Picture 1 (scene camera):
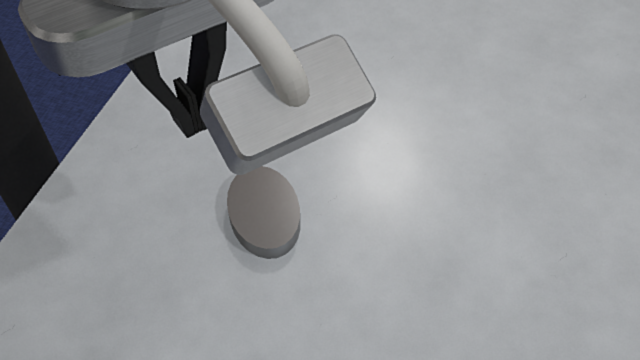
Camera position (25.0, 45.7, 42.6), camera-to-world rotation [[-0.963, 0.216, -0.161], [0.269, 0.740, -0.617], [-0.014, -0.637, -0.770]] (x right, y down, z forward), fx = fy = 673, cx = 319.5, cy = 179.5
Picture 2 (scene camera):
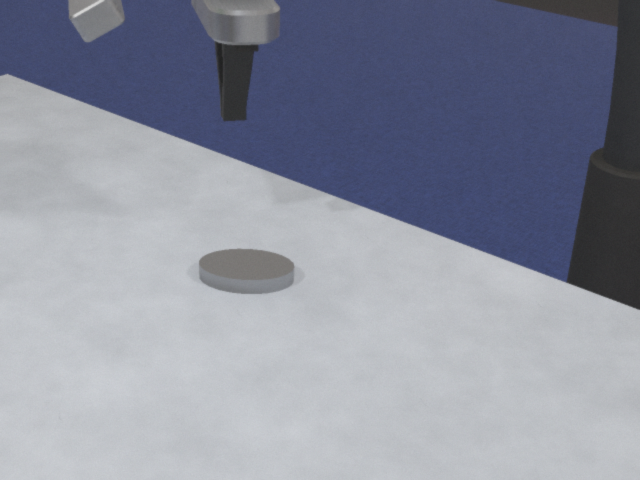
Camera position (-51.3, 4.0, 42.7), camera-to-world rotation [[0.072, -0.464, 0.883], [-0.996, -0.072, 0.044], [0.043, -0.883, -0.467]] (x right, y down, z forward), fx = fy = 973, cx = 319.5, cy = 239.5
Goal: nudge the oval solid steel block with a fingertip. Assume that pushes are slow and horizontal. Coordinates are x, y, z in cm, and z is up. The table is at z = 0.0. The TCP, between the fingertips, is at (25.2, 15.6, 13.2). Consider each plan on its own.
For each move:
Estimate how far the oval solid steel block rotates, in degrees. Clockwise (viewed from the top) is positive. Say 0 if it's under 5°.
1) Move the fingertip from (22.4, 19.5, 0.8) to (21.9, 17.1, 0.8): 0
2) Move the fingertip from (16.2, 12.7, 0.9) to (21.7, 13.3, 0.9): -20
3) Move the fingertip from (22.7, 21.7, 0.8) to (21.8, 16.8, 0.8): 0
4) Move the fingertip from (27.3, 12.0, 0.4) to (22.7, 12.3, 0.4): 18
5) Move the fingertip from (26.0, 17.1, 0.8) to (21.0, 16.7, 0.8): -33
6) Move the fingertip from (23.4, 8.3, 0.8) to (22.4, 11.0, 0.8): 0
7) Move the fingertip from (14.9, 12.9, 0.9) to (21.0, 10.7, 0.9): -35
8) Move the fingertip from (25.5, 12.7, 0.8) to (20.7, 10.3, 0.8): 41
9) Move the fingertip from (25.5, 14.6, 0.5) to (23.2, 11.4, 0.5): 28
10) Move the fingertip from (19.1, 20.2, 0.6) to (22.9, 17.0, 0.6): 25
